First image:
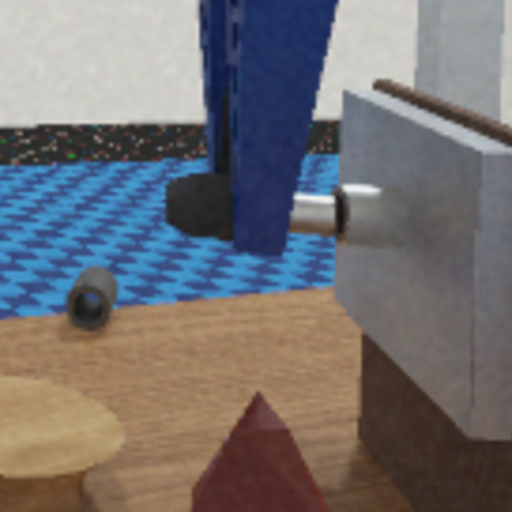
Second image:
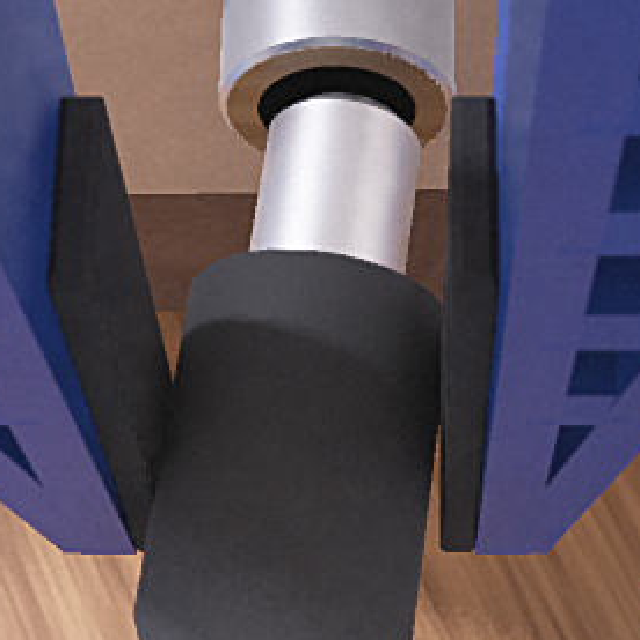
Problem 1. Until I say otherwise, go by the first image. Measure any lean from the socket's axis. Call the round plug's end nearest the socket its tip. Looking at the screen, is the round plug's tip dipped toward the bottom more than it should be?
Yes
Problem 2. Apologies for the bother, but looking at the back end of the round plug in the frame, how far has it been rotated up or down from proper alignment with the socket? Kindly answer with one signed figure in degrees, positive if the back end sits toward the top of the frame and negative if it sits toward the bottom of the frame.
+2°
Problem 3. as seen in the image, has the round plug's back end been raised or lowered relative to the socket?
it's been raised.
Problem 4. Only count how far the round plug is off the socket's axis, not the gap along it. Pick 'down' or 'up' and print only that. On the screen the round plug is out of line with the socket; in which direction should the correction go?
up
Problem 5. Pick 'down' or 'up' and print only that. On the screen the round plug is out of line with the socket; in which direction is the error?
down
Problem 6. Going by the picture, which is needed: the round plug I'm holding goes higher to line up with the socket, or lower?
higher
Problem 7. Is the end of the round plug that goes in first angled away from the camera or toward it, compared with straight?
toward
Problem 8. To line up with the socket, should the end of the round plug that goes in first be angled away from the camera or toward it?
away
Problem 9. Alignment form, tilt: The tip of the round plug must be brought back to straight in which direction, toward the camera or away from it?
The tip must be brought back 6° away from the camera.
